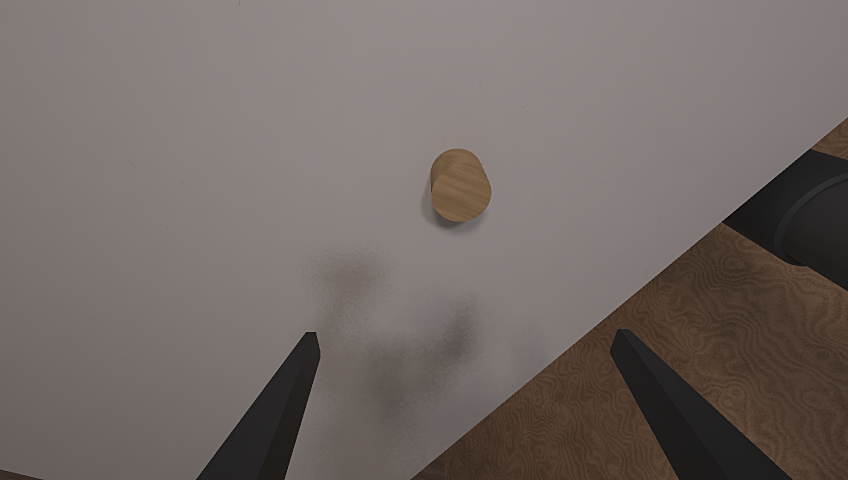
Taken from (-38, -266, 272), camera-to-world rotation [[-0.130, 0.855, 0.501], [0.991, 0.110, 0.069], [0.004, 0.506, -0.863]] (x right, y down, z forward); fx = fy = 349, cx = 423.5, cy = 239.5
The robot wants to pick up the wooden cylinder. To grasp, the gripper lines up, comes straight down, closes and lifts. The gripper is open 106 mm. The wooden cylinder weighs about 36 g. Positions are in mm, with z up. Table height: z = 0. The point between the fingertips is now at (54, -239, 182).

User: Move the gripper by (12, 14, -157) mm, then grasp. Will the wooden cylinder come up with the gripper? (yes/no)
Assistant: yes

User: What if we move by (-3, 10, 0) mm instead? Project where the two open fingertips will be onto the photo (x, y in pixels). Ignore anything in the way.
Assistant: (346, 338) and (644, 335)

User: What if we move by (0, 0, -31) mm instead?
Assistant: (336, 289) and (580, 286)

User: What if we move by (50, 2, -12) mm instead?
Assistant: (332, 399) and (561, 397)

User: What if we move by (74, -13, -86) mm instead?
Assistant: (334, 322) and (491, 321)
